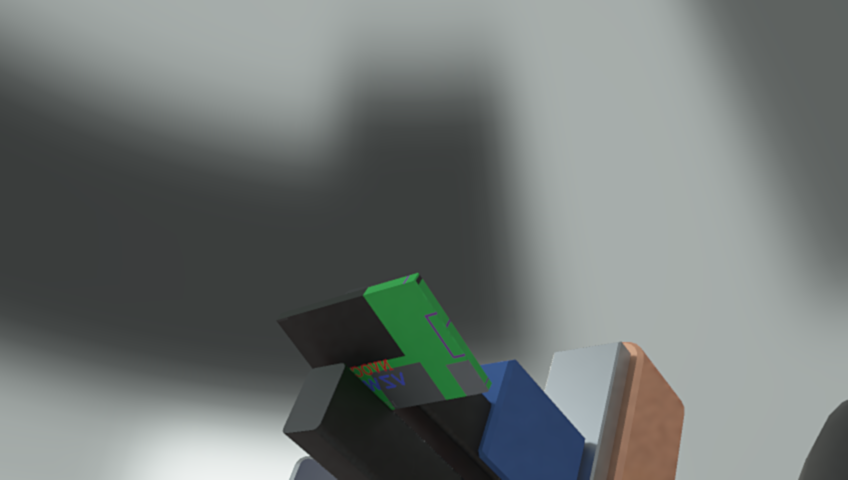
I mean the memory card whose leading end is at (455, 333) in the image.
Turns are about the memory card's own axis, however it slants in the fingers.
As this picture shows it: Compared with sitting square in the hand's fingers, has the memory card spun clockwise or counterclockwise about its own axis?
clockwise
